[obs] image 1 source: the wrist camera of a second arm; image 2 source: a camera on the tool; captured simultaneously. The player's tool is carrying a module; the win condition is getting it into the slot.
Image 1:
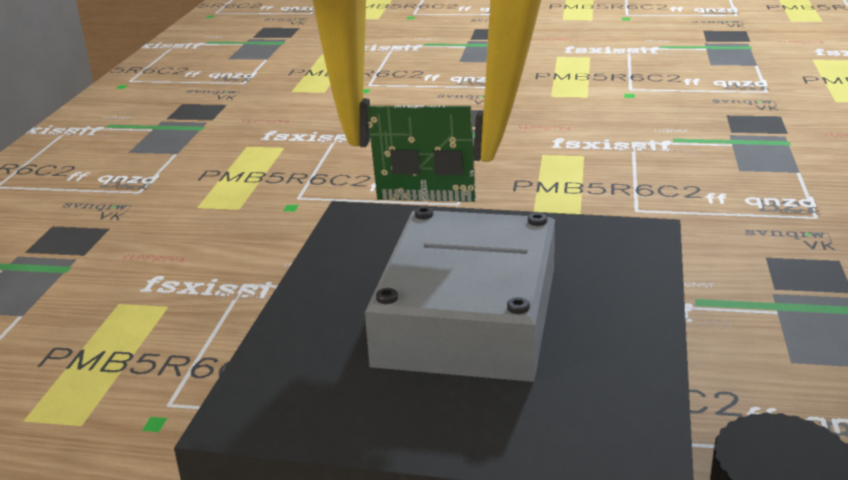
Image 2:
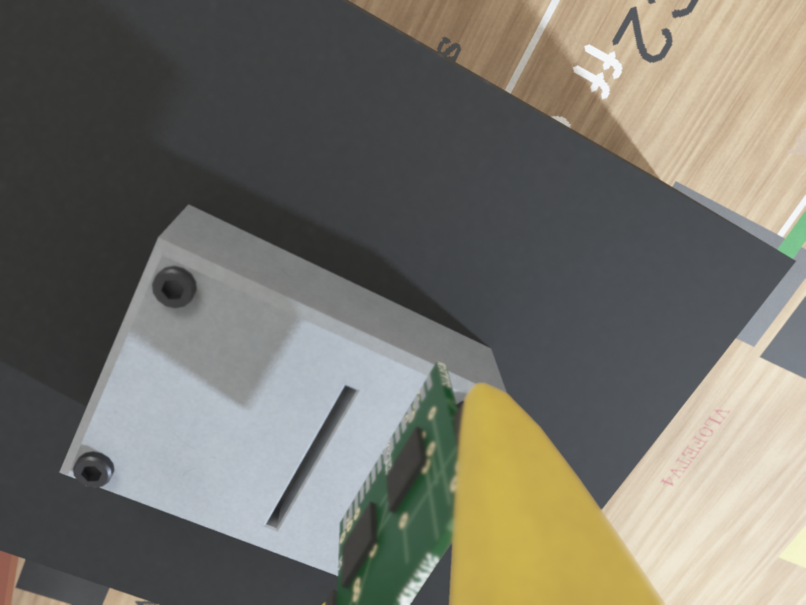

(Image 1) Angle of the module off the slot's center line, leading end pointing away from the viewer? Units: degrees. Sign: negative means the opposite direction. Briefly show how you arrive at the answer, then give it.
If it were straight, the module would be seen about 64° from end-on
It's seen about 64° from end-on
Its rear end leans 64 - 64 = 0°
Answer: 0

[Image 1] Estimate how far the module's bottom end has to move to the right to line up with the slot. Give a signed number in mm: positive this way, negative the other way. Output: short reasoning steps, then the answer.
Leading end at [426, 200], slot at [474, 248]
Gap along the axis ≈ 12.8 mm
Pushed straight in, it lands at [427, 234]
Its miss has a component of 46.6 px to the left
Scale that way ≈ 3.06 px/mm
Offset = 46.6 / 3.06 = 15.2 mm
Answer: 15.2

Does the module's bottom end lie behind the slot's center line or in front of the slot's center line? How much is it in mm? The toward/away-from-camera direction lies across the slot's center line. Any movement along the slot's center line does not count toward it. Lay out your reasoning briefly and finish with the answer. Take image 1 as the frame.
Image 1: leading end at [426, 200], slot at [474, 248]
Image 2: leading end at [390, 446], slot at [309, 461]
Let g be the gap along the axis, d the offset away from image 1's camera, and s the offset to the right in image 1
s ≈ -15.2 mm
In image 1 it looks 16.0 mm out along the axis: 0.87 g + 0.49 d + 0.01 s = 16.0
In image 2 it looks 12.3 mm across the axis (right is positive): 0.99 d - 0.13 s = 12.3
Solving: g = 12.7 mm, d = 10.4 mm
Answer: 10.4 mm behind
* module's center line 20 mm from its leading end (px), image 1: [421, 143]
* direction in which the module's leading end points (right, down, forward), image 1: [0.07, 0.88, 0.47]
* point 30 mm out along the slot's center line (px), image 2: [292, 589]
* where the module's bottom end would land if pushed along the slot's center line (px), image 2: [388, 403]
